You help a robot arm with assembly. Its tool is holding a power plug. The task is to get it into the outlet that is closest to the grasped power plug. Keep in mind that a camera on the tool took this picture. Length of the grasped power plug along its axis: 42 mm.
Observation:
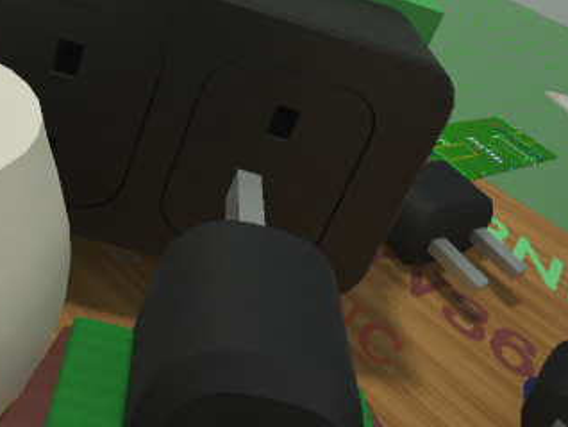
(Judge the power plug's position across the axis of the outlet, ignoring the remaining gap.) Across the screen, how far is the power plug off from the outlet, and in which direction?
8.6 mm to the left
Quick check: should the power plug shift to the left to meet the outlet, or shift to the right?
It should shift to the right.
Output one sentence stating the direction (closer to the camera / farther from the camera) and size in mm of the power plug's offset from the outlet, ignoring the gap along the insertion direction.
The power plug is 3.4 mm closer to the camera.
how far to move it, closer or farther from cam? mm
farther, 3.4 mm
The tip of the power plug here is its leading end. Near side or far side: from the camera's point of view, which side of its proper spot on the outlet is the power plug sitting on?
Near side
